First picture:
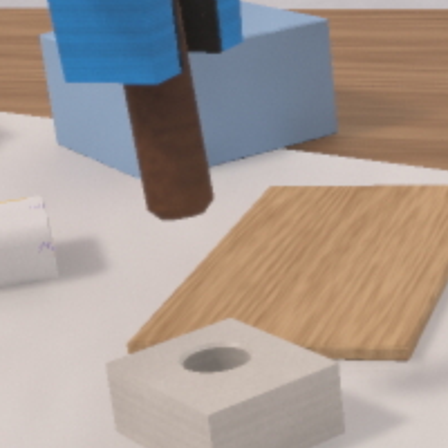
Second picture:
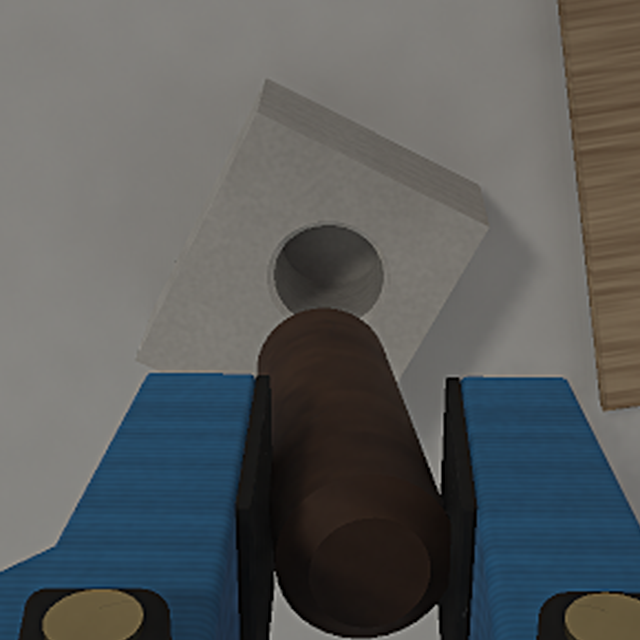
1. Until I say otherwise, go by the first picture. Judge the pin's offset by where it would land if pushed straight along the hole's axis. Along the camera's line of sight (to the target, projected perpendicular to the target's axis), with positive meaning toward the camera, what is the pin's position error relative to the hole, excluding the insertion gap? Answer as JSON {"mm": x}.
{"mm": -2}
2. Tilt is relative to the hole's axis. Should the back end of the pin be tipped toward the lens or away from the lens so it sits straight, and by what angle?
Toward the lens, 9°
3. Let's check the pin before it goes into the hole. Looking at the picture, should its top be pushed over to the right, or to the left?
Right
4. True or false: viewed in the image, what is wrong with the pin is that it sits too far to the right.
False
